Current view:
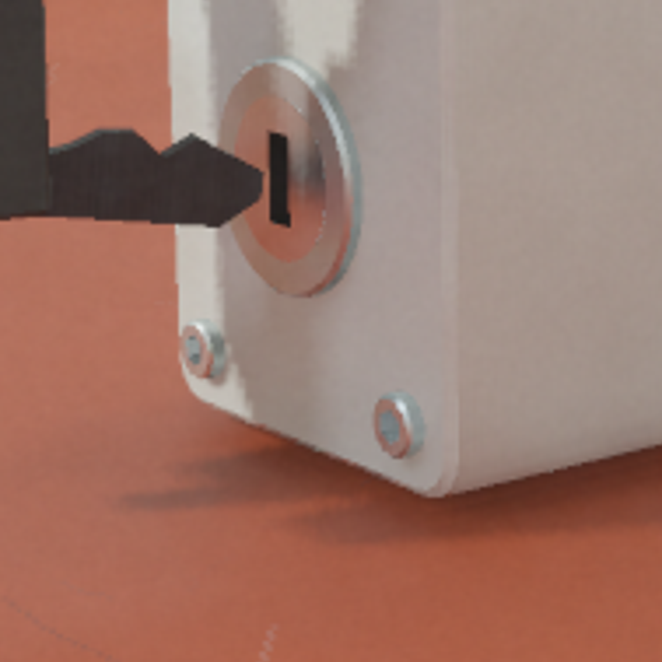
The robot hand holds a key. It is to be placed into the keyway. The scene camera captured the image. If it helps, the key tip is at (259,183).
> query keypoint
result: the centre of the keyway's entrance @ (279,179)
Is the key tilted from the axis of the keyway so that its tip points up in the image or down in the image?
down
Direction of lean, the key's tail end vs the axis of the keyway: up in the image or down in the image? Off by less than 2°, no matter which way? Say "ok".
up
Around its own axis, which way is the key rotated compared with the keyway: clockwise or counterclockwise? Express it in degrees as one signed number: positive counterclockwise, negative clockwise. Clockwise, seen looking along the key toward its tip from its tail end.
0.0
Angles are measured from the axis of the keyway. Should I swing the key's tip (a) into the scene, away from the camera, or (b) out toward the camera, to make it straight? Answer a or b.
a
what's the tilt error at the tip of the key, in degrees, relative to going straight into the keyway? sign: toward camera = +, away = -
+17.2°
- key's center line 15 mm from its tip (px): (63,169)
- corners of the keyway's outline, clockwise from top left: (268,130), (288,135), (290,228), (270,222)
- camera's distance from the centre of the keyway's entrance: 21.1 cm
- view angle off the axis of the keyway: 57.8°
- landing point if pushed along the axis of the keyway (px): (280,180)
